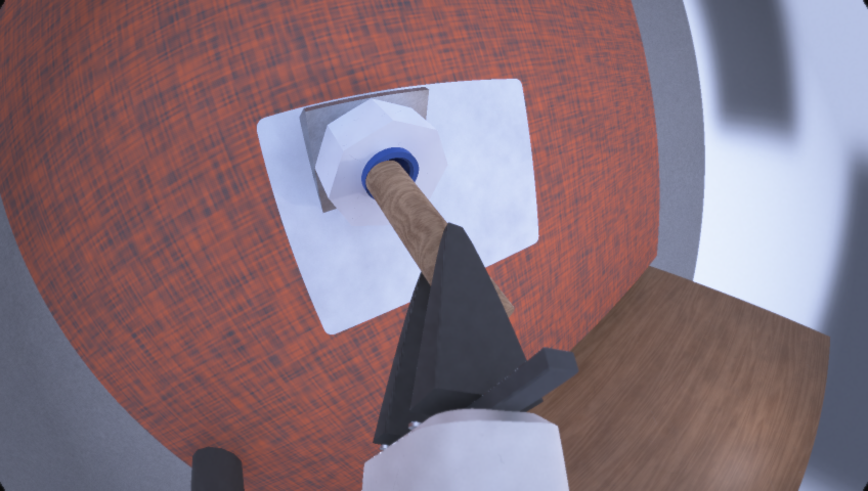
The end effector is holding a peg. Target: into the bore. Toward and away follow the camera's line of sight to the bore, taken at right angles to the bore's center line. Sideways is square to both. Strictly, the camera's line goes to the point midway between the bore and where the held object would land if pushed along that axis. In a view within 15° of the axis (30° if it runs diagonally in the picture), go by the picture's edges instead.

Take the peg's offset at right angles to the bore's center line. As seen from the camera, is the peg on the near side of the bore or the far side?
near
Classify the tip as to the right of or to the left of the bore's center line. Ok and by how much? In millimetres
left, 5 mm
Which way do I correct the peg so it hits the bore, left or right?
right
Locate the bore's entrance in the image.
[392, 177]
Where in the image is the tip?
[384, 177]
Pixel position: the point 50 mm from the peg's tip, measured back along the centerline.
[417, 223]
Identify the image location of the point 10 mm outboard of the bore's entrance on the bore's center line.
[398, 185]
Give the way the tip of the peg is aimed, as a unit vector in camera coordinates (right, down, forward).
[-0.50, -0.69, 0.52]
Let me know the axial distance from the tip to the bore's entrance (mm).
0 mm
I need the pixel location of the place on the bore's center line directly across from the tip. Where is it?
[392, 177]
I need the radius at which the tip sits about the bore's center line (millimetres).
7 mm
